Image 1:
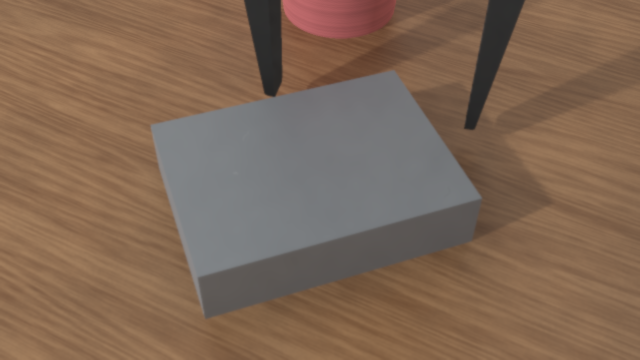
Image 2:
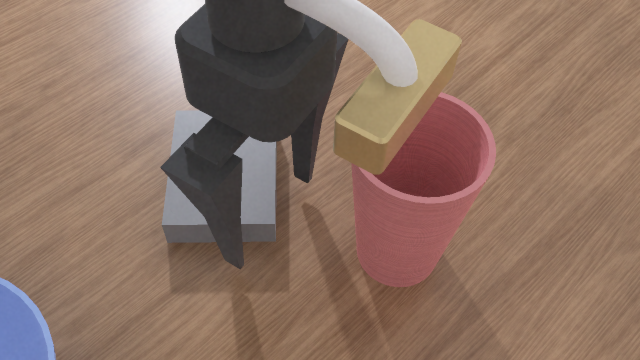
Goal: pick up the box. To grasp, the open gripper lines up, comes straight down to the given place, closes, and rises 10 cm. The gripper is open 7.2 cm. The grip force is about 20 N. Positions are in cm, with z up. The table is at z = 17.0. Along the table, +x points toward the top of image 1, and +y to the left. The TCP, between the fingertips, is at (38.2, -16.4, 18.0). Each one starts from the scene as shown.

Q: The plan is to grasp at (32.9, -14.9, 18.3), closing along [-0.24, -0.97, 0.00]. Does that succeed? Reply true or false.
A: false

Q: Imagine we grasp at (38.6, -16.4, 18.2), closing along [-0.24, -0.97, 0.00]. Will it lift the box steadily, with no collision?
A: No.

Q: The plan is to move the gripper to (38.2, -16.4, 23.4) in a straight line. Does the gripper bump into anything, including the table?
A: No.

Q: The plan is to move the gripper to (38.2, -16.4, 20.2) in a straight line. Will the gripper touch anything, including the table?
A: No.
